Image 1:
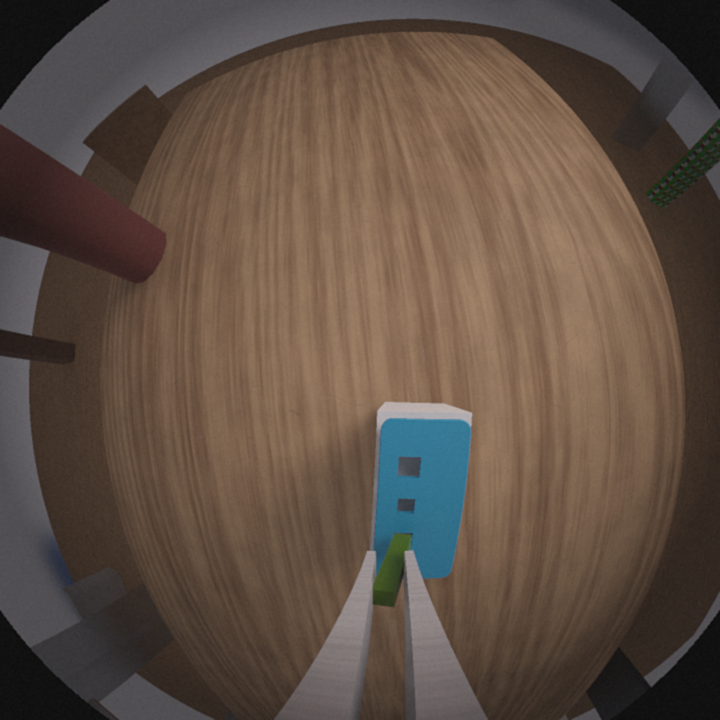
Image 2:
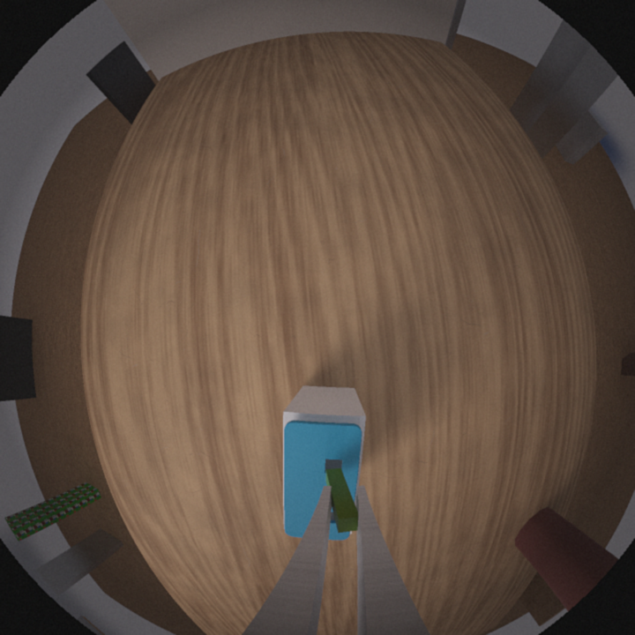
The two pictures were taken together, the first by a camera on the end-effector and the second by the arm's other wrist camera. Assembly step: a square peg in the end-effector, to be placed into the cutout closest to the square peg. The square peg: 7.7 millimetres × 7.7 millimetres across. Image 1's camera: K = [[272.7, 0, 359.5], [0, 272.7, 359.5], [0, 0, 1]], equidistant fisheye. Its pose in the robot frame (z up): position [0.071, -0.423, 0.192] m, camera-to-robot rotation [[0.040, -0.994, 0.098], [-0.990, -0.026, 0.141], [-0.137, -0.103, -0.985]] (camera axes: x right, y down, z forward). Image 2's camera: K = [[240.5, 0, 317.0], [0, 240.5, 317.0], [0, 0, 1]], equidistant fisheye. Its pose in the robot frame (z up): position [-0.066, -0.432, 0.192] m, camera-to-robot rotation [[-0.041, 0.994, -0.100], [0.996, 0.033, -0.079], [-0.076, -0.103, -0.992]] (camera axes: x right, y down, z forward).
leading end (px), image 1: (402, 541)
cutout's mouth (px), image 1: (402, 540)
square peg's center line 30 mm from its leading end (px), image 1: (388, 581)
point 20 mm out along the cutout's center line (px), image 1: (402, 564)
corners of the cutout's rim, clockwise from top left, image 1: (393, 532), (412, 533), (411, 548), (392, 547)
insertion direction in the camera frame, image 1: [0.14, 0.10, 0.99]
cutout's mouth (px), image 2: (333, 466)
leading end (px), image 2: (333, 474)
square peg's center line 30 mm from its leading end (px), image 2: (344, 510)
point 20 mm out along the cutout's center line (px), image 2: (332, 487)
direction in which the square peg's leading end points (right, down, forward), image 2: [-0.08, 0.11, 0.99]
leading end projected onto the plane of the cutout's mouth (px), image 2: (333, 470)
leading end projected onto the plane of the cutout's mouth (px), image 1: (402, 536)

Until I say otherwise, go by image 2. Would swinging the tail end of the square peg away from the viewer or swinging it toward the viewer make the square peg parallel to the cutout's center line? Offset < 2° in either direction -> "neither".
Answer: neither

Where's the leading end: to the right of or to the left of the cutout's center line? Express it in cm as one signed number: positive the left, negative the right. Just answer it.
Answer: -0.01

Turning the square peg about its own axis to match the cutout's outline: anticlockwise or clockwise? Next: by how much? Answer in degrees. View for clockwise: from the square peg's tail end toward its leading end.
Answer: clockwise, 4°

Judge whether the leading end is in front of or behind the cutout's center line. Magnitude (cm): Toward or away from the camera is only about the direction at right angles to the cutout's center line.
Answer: behind, 0.26 cm

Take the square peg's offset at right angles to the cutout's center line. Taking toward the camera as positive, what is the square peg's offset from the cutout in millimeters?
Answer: -2.6 mm

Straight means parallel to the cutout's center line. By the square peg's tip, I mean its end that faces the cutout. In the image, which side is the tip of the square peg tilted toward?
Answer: Left

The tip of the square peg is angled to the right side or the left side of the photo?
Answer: It is angled to the left side.
